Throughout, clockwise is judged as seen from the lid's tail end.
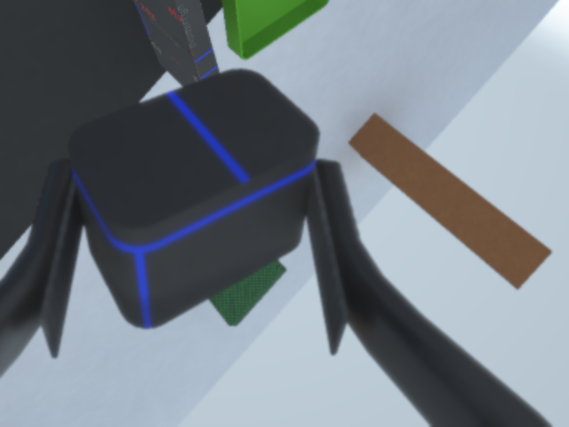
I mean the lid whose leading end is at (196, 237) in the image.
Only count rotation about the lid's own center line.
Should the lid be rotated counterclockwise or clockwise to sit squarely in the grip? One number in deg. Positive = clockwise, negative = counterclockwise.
31
